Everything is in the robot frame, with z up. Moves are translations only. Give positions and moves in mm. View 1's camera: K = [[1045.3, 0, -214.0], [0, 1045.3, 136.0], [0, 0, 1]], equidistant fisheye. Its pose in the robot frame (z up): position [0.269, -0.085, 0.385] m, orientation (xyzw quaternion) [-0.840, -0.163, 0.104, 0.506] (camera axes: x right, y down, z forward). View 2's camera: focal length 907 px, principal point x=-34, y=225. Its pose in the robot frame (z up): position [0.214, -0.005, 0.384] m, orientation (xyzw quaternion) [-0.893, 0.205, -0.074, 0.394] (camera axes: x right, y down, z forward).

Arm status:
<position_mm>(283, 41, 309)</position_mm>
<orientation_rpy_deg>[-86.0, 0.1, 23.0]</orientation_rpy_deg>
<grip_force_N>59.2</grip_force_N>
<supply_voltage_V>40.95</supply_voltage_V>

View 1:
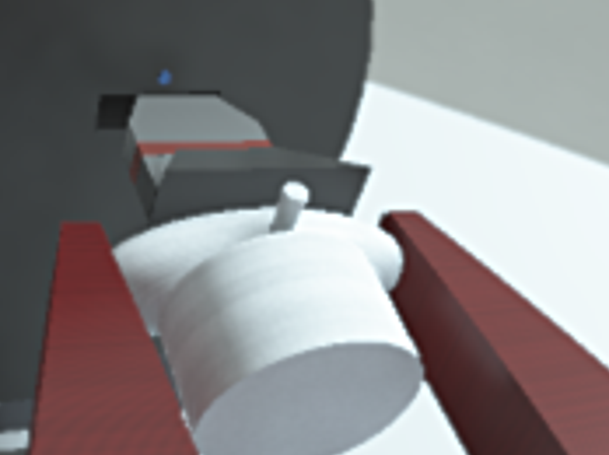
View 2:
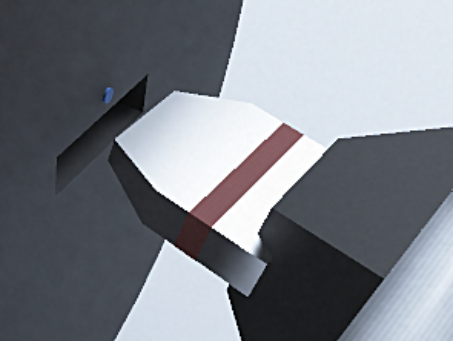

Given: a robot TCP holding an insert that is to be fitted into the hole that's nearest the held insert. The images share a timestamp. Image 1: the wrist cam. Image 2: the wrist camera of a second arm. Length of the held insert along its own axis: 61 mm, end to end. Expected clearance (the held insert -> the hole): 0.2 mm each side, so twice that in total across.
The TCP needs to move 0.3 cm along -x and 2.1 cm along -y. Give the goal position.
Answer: (280, 20, 309)

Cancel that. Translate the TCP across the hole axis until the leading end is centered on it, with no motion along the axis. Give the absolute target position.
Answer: (283, 41, 305)
